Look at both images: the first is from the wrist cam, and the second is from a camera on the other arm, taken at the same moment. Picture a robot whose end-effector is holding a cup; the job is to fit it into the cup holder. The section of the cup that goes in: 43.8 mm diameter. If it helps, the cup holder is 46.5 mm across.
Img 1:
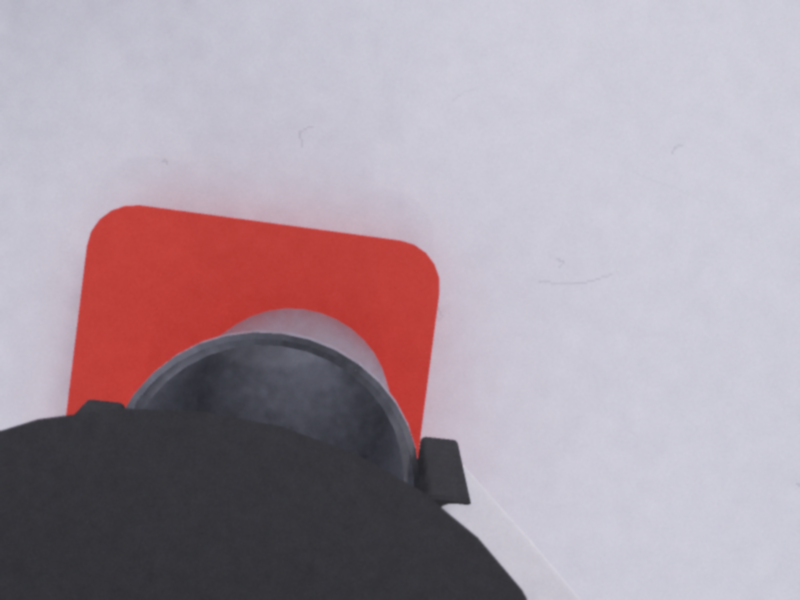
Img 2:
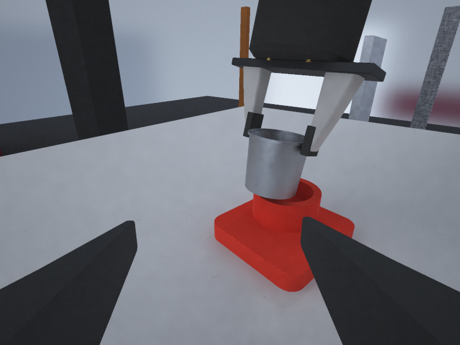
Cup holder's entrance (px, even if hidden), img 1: (264, 480)
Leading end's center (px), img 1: (292, 404)
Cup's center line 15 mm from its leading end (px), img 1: (284, 425)
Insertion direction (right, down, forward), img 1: [-0.08, -0.03, 1.00]
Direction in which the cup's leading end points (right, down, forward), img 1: [-0.04, -0.16, 0.99]
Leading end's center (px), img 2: (270, 188)
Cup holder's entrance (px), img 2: (287, 189)
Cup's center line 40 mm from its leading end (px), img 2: (278, 142)
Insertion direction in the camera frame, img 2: [-0.01, 0.91, 0.40]
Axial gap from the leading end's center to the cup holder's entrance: 6 mm
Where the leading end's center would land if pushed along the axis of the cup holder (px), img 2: (269, 194)
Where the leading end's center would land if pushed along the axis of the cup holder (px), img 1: (293, 400)
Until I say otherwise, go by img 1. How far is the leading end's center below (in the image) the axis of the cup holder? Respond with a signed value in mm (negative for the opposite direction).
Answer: -19
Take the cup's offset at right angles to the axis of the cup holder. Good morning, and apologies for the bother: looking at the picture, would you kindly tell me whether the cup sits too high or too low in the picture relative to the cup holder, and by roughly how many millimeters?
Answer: Too high, by 19 mm
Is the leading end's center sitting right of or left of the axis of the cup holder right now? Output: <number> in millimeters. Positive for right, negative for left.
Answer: +7
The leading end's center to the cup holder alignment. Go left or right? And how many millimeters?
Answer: Left, 7 mm
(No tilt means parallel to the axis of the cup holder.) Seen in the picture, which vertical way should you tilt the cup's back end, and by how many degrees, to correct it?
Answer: Up, 7°
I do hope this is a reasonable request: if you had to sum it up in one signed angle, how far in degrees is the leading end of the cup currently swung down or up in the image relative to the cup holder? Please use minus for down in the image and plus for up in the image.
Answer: +7°
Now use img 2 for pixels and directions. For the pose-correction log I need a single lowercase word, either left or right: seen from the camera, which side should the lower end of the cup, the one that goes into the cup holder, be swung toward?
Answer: right
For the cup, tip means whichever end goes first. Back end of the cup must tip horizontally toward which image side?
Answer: Left
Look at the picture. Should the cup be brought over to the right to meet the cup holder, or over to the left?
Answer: right
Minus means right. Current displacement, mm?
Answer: 15 mm
